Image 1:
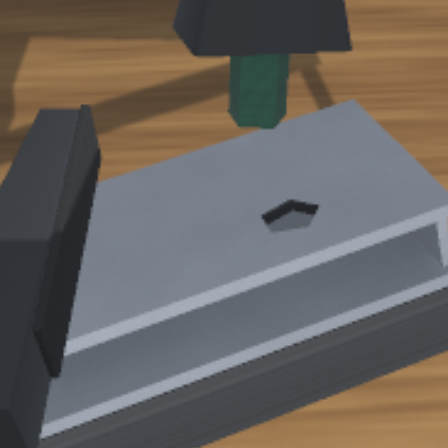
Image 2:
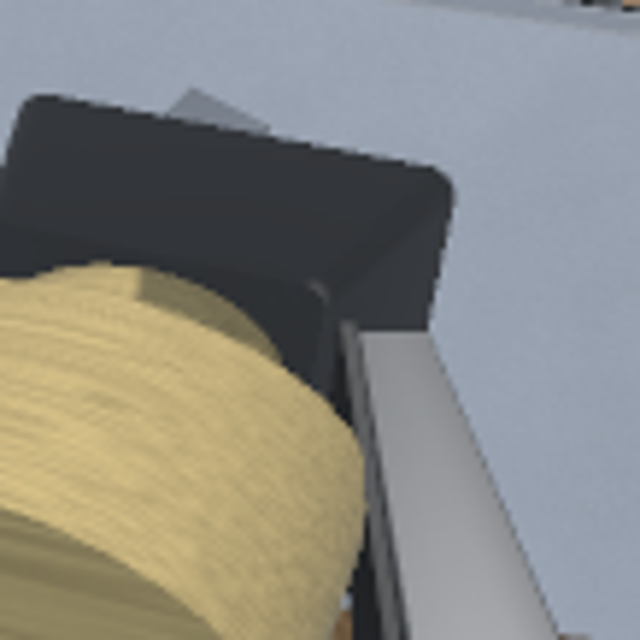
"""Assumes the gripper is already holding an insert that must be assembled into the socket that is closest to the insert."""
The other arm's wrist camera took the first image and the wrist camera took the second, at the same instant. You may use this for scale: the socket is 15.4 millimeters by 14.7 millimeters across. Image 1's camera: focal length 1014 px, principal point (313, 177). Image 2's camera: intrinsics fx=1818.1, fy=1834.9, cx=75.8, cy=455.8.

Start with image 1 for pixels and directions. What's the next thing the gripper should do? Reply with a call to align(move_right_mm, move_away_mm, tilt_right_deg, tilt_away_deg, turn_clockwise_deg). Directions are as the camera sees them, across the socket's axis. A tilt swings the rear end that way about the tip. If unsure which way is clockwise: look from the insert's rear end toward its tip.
align(2.5, 2.2, -15, -3, 0)
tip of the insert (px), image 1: (256, 119)
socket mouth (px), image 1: (290, 215)
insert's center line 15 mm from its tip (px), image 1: (260, 59)
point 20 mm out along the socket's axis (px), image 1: (274, 148)
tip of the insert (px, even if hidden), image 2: (255, 219)
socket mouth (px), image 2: (202, 159)
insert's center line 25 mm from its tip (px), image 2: (200, 285)
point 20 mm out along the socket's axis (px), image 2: (214, 206)
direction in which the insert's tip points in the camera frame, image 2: [0.27, -0.33, 0.90]
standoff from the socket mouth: 29.8 mm
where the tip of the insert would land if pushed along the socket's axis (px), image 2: (230, 148)
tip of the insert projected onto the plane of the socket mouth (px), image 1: (281, 222)
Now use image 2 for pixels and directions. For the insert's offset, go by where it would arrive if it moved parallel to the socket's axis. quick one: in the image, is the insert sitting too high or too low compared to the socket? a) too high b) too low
a
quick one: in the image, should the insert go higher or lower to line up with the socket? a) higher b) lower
b
